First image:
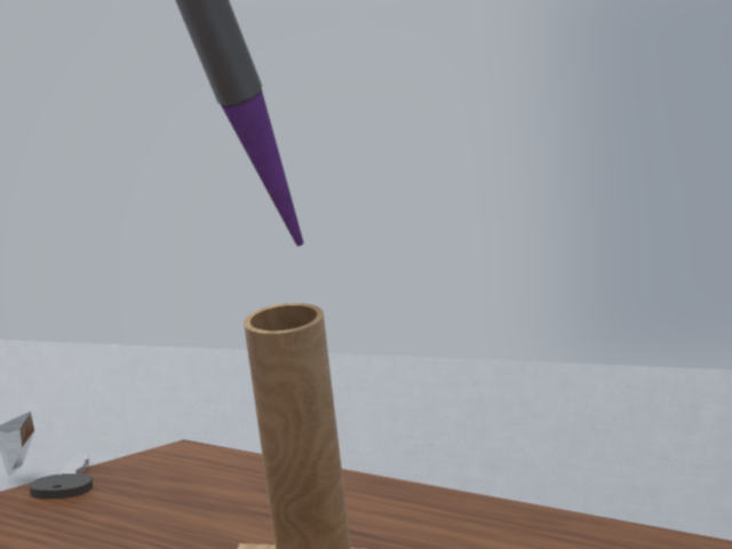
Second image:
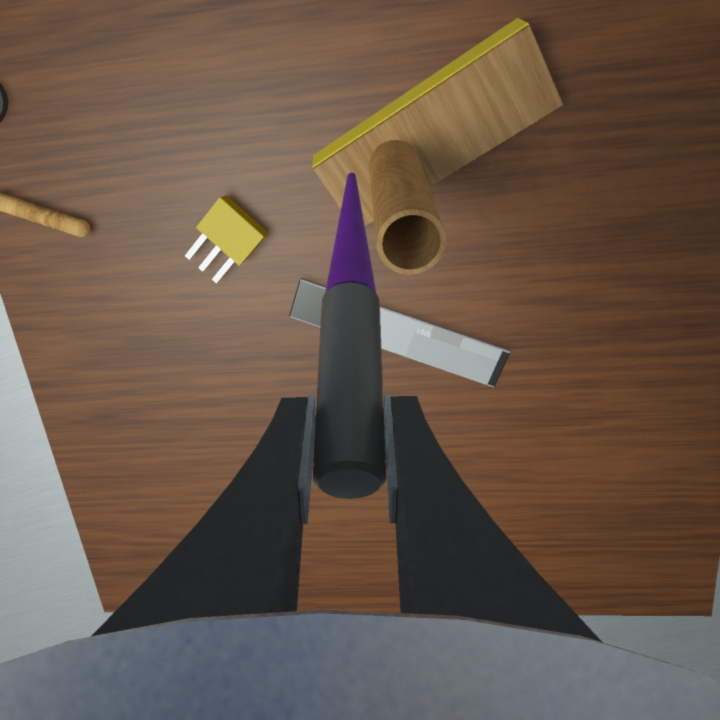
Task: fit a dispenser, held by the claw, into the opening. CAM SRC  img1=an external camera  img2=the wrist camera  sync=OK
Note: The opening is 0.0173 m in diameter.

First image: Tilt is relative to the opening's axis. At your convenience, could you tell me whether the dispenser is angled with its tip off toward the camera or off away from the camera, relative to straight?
Away
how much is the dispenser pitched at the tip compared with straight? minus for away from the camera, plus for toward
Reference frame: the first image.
-10.3°
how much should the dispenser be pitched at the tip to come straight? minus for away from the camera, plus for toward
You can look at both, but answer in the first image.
+10.3°
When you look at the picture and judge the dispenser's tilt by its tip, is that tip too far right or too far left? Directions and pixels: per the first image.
The tip is too far right.
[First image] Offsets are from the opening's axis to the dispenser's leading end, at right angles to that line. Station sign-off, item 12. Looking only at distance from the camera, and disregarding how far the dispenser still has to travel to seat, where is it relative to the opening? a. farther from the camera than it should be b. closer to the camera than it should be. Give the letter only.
a
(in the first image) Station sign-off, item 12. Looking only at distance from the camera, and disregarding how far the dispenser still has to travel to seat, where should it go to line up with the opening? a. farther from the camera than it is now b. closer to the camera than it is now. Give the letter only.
b
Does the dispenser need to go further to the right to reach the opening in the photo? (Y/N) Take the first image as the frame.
N
